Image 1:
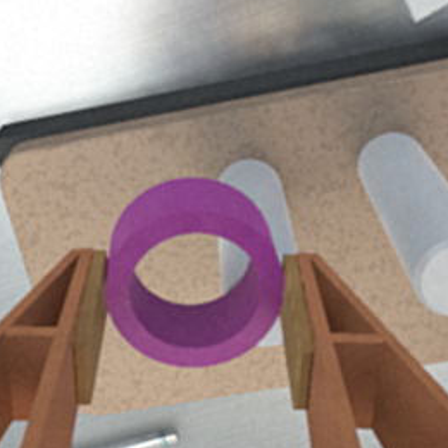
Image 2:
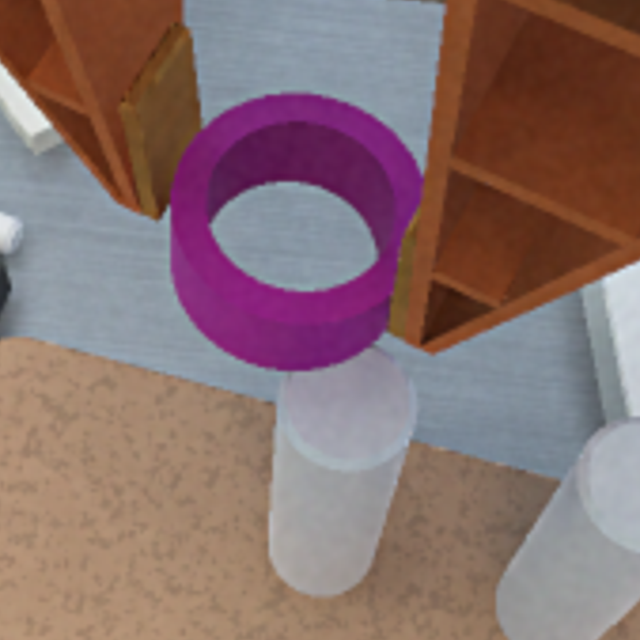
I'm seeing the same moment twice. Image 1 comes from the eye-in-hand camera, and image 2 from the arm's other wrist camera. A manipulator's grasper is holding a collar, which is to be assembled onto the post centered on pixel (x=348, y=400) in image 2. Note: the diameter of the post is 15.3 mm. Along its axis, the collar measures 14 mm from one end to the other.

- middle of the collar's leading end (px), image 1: (191, 252)
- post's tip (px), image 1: (266, 312)
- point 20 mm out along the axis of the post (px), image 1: (276, 380)
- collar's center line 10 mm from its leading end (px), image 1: (194, 281)
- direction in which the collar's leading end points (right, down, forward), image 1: [-0.03, -0.42, 0.91]
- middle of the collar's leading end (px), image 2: (290, 259)
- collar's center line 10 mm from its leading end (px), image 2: (298, 219)
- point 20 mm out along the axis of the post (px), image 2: (362, 323)
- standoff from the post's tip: 1 mm
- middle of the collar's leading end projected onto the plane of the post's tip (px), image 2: (290, 263)
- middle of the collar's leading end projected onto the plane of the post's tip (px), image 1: (191, 249)

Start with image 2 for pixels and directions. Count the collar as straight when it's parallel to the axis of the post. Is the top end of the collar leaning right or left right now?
Right

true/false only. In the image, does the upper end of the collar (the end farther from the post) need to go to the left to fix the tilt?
true

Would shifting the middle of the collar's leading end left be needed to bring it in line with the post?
no

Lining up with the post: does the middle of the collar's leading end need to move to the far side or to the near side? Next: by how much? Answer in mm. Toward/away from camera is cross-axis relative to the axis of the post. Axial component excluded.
16 mm to the near side
